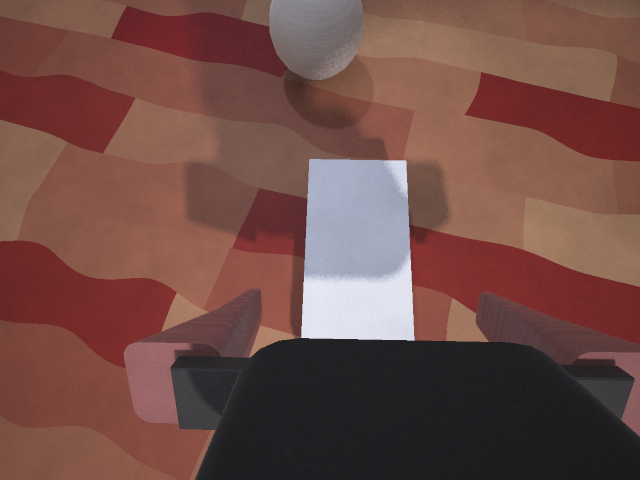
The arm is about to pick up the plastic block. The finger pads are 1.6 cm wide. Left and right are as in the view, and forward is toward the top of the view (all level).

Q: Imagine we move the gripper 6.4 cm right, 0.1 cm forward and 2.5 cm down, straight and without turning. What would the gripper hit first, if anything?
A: The plastic block
